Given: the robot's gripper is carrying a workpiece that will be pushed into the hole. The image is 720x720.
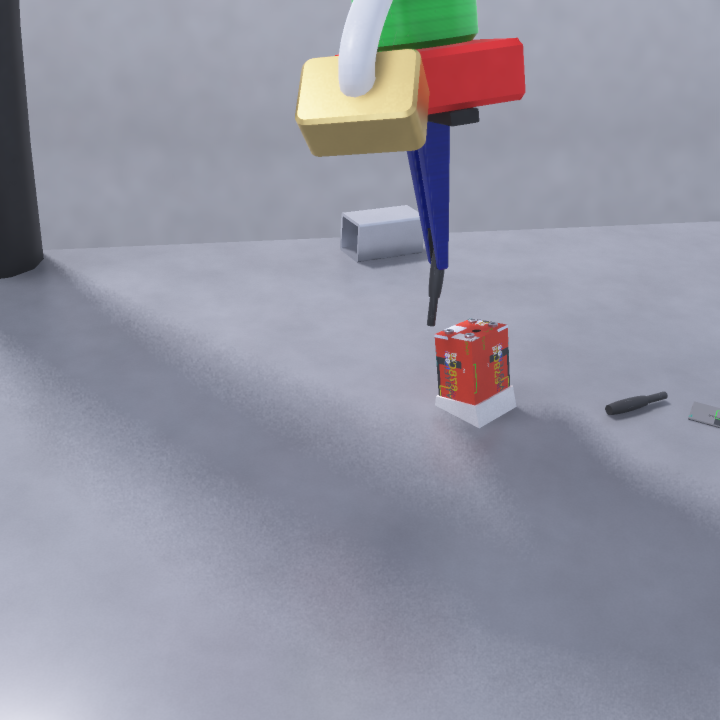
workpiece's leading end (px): (430, 325)
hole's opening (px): (476, 330)
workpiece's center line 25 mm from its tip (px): (436, 277)
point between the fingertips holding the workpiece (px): (438, 266)
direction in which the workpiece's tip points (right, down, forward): [-0.09, 0.95, 0.30]
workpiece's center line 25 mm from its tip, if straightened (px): (427, 278)
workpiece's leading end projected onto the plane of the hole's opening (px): (431, 339)

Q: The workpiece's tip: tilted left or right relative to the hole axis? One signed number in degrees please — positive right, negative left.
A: -10

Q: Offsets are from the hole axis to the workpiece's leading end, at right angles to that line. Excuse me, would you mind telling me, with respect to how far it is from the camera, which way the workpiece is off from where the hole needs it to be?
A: Too near the camera
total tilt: 11°
